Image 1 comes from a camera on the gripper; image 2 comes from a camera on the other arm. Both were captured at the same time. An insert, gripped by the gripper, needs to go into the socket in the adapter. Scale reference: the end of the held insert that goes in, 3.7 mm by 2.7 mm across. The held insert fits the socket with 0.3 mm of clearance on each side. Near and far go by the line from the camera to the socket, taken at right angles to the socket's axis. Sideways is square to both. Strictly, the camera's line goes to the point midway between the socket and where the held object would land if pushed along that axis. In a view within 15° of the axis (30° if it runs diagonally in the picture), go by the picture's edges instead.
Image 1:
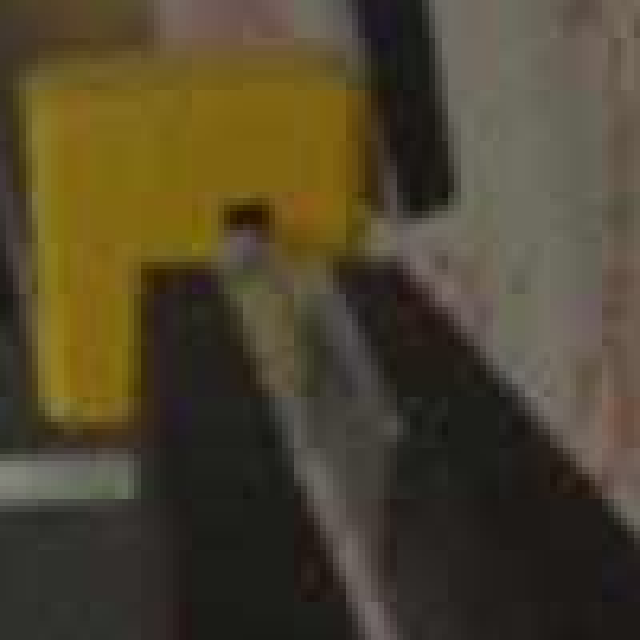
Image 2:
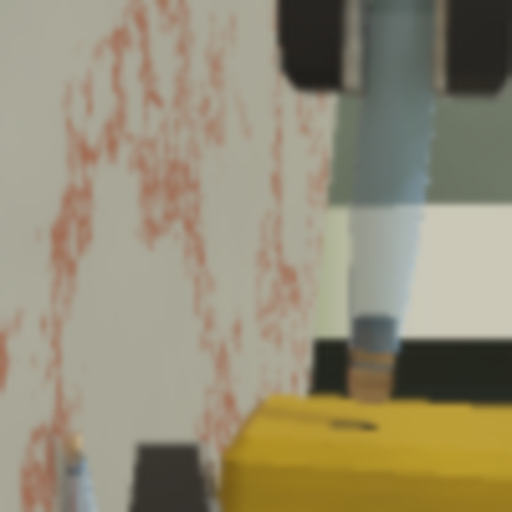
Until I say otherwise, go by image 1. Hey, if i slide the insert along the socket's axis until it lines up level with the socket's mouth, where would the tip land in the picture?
(235, 229)
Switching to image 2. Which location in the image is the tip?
(367, 401)
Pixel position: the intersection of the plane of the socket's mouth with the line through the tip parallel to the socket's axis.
(366, 424)
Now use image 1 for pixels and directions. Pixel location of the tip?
(238, 238)
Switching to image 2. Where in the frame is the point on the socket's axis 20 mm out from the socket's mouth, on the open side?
(365, 215)
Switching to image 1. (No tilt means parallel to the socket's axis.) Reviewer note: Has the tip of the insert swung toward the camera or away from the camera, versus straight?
The tip has swung 5° away from the camera.
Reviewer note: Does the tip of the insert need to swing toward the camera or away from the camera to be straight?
The tip needs to swing 5° toward the camera.
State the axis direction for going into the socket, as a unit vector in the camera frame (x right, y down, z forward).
[0.01, -0.26, 0.97]
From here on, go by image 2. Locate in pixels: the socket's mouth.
(354, 425)
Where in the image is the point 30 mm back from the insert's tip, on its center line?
(398, 87)
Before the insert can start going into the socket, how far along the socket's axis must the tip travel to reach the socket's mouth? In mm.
2.3 mm
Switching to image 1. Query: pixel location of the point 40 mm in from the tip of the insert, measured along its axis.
(277, 389)
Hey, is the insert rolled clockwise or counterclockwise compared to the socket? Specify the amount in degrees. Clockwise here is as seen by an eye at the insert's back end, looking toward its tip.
Hard to tell from this view: somewhere between 8° clockwise and 33° counterclockwise. I'd look again from closer, or from another side.
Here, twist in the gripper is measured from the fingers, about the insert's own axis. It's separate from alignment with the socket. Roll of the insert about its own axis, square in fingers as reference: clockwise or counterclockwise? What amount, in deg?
Hard to tell from this view: probably between 14° clockwise and 26° counterclockwise. A closer look or another angle would help.
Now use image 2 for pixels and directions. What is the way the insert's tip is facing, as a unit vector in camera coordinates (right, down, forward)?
[-0.08, 0.99, 0.15]
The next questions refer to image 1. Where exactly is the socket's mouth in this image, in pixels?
(247, 221)
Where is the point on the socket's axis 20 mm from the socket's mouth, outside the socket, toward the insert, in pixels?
(277, 301)
